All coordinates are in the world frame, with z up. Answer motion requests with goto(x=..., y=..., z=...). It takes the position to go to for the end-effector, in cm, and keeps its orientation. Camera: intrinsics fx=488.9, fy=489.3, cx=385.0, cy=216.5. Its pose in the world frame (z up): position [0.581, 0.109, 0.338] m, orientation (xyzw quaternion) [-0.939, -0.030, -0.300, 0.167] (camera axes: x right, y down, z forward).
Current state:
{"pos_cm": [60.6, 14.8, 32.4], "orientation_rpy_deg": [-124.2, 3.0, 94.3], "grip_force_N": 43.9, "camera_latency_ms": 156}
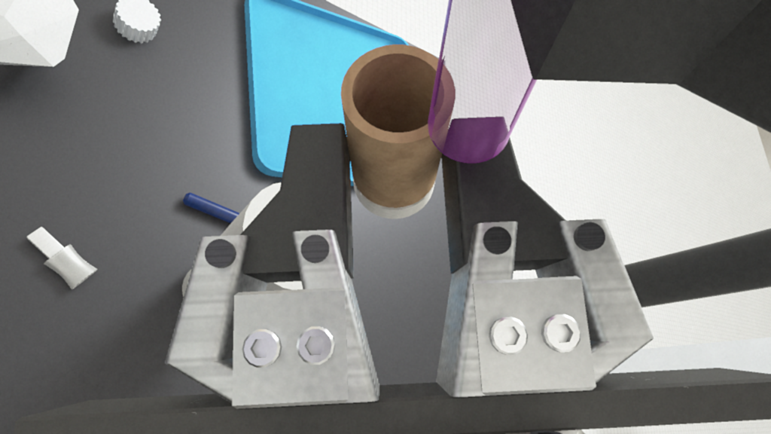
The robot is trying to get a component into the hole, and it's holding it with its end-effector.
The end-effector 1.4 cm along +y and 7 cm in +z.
goto(x=60.6, y=16.2, z=39.4)
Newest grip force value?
43.9 N
